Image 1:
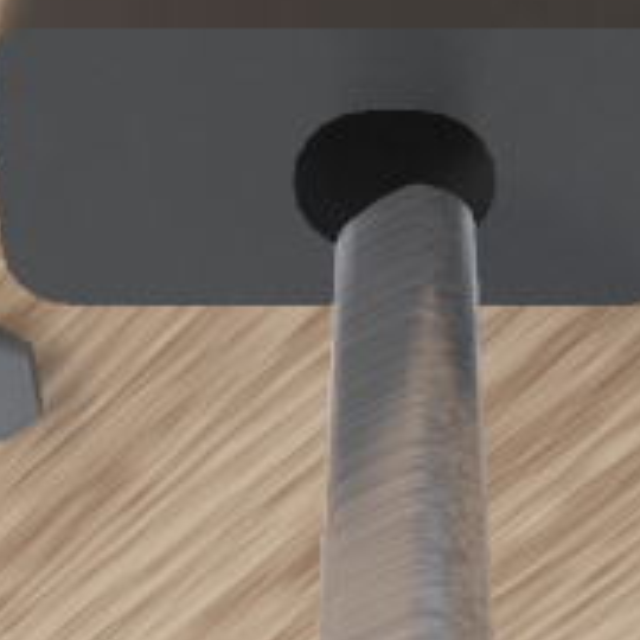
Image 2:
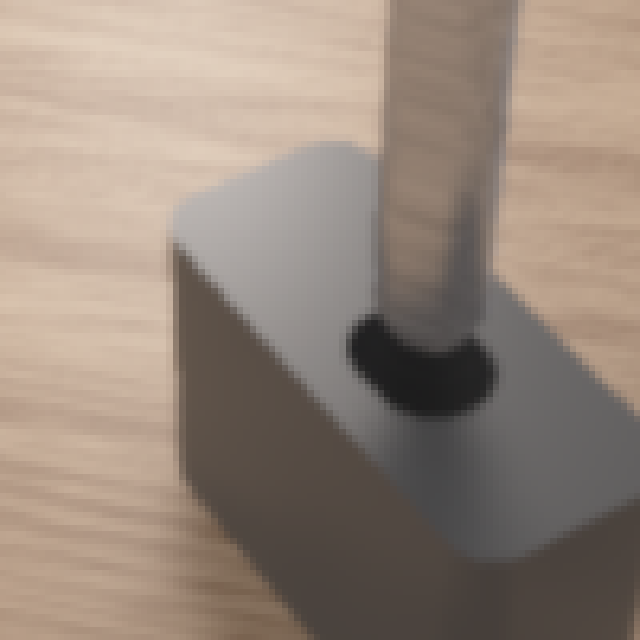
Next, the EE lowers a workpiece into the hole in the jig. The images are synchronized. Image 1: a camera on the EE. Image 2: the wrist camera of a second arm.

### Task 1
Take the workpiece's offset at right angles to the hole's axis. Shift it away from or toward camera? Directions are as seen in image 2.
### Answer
Away
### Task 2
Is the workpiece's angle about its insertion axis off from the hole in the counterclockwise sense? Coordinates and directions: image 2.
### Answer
Yes.
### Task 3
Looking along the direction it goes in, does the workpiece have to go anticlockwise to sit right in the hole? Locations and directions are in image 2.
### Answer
No
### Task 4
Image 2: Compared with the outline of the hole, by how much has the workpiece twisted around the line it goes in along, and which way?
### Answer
Anticlockwise, 30°.
